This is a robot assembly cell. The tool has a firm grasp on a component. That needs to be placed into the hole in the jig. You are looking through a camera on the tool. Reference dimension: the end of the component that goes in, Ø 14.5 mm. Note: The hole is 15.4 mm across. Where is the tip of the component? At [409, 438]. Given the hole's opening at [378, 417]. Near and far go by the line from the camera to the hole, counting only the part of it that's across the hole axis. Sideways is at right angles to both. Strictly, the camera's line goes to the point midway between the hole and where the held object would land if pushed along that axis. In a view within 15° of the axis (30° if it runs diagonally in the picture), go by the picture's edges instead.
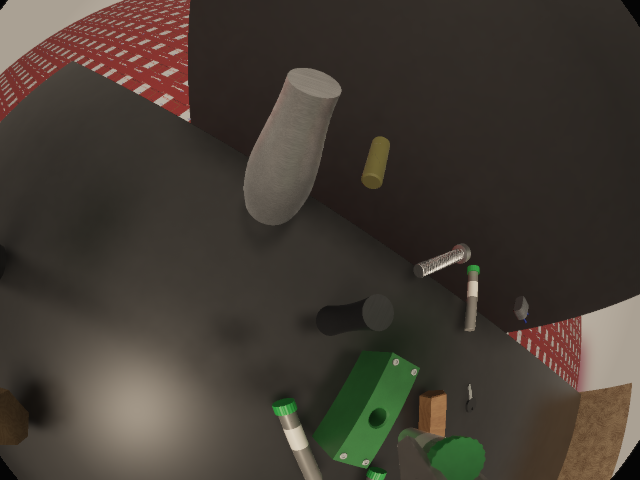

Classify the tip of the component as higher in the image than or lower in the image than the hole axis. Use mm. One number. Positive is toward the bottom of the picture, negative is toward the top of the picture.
+4.4
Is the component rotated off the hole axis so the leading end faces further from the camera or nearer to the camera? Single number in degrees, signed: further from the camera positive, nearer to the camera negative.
+34
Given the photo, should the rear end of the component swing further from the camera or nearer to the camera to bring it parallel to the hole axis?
further
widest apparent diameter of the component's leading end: 22 px
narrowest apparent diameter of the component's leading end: 18 px
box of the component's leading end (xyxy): [398, 428, 419, 447]
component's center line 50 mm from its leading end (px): [429, 449]
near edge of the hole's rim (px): [371, 414]
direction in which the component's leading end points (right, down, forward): [0.18, 0.66, 0.73]
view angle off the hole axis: 38°
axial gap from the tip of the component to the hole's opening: 35.6 mm
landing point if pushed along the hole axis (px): [378, 423]
